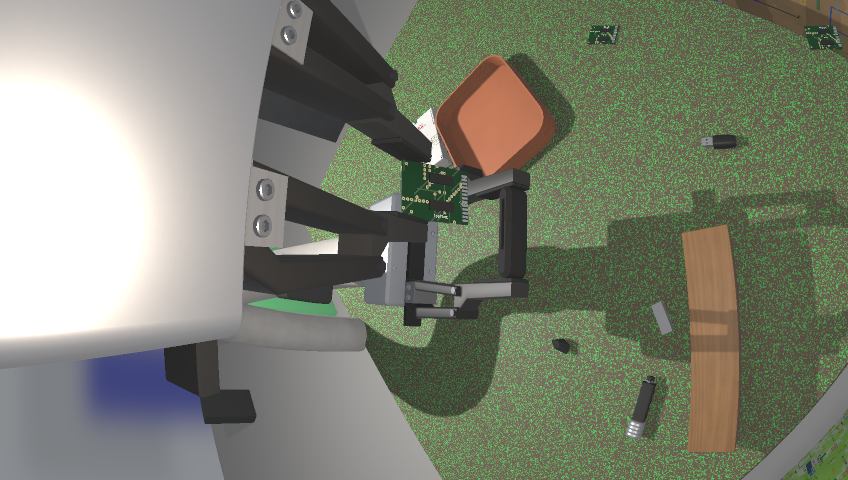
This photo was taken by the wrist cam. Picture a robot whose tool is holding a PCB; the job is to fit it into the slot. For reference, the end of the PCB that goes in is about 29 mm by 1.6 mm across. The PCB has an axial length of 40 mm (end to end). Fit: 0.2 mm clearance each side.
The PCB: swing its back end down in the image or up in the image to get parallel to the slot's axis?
Up
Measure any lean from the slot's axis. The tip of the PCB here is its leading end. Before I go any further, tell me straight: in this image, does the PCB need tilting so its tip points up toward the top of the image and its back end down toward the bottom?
No
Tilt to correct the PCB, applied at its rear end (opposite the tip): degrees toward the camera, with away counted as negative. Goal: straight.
2°
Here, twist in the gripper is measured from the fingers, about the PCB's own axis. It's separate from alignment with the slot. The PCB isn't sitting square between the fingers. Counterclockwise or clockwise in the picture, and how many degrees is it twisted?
Counterclockwise, 6°
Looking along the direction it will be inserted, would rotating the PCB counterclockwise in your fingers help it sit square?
No
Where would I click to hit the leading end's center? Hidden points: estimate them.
[467, 198]
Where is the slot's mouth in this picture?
[502, 223]
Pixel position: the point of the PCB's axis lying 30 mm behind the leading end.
[418, 190]
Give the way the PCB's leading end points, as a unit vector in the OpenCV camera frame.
[0.85, 0.06, 0.52]
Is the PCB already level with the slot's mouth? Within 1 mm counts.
No
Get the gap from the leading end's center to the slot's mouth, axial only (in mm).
28 mm
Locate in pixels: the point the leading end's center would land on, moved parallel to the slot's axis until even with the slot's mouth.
[504, 207]
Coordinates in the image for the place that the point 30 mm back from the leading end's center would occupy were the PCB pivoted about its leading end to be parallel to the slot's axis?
[420, 186]
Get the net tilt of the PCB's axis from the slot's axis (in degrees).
5°
